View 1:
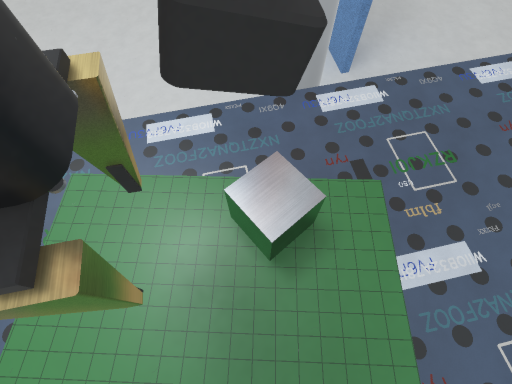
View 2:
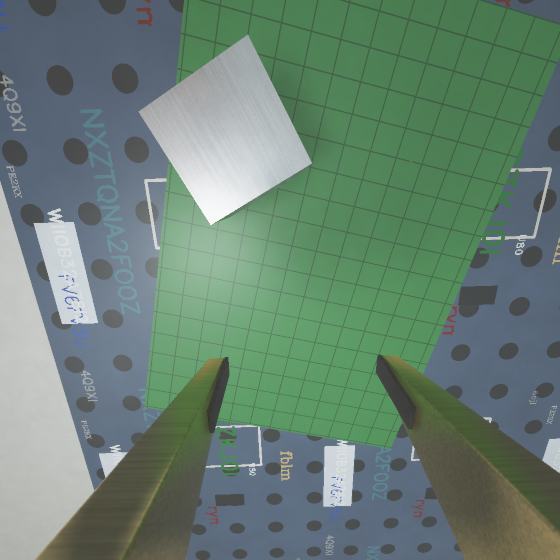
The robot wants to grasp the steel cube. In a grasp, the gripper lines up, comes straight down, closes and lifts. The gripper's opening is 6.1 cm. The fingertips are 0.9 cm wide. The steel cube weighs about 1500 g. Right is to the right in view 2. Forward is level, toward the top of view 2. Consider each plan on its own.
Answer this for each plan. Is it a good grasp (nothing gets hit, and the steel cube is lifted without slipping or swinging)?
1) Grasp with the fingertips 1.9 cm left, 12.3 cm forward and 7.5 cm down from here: No.
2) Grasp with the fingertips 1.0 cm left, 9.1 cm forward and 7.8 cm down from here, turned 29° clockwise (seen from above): No.
